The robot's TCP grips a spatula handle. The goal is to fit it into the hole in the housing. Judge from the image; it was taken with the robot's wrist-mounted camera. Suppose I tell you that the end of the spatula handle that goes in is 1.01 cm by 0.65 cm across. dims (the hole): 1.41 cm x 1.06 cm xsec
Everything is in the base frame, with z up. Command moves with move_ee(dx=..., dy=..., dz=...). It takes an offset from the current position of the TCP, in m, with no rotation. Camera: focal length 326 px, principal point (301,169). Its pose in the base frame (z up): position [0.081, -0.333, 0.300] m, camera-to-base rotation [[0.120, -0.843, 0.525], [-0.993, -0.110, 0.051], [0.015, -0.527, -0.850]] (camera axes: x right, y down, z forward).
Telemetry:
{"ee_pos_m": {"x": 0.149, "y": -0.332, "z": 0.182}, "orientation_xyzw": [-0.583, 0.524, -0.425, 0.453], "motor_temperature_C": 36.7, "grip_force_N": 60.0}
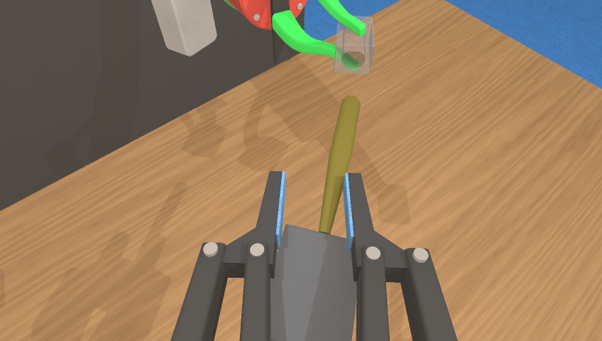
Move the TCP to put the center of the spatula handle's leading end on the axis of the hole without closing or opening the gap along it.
move_ee(dx=0.000, dy=0.000, dz=0.002)
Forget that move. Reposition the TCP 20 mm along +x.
move_ee(dx=0.020, dy=0.000, dz=0.000)
